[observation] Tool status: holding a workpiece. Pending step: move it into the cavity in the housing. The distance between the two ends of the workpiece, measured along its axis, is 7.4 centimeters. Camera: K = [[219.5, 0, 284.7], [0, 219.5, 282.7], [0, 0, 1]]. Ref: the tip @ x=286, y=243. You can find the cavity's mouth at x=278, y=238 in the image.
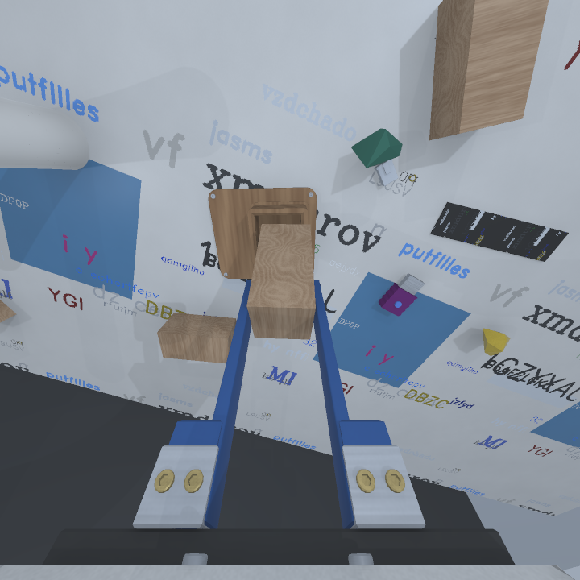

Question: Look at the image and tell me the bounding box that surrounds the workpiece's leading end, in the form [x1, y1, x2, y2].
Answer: [261, 223, 310, 260]
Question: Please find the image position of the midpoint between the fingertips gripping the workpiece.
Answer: x=283, y=288
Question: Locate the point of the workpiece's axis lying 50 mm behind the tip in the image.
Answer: x=283, y=292
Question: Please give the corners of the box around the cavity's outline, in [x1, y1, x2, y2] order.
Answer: [253, 215, 301, 260]
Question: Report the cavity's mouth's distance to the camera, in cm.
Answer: 18.6 cm
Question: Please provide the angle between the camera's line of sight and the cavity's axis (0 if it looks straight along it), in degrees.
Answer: 16°
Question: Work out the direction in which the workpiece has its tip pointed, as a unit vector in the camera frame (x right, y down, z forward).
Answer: [0.04, -0.76, 0.65]
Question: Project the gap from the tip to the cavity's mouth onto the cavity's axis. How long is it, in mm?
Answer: Can't tell exactly from this far: roughly 0 to 15 mm. A closer look would settle it.
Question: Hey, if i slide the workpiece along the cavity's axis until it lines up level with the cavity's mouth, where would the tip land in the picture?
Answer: x=286, y=240
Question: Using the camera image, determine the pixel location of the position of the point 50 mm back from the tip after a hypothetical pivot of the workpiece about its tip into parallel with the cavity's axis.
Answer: x=282, y=267
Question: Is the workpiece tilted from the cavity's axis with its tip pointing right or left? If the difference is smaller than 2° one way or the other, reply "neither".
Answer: left
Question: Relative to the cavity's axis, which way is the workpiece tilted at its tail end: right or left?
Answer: right
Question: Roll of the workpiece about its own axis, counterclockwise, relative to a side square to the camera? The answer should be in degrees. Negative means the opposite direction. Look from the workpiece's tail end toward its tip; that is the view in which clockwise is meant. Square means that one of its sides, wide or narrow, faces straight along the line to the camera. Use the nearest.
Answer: 3
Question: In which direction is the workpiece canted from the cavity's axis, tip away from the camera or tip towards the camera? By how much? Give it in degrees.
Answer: towards, 22°
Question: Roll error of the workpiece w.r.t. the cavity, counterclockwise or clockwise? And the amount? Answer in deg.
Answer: clockwise, 2°
